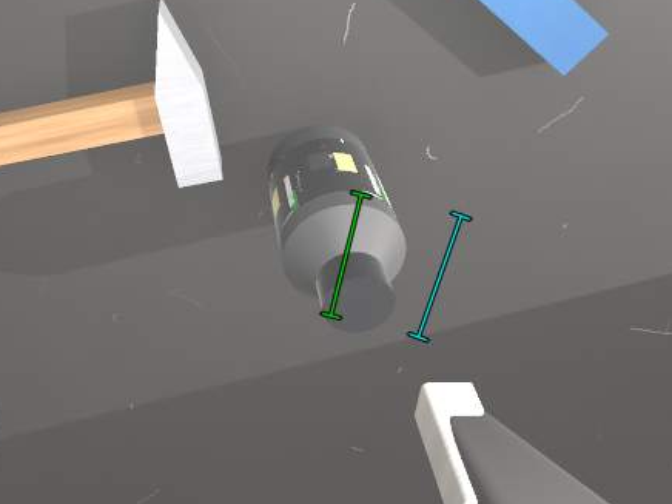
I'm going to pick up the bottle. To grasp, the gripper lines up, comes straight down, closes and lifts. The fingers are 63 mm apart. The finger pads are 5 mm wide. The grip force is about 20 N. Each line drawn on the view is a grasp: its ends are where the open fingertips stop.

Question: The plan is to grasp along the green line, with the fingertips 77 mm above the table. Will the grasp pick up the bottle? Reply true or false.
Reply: true
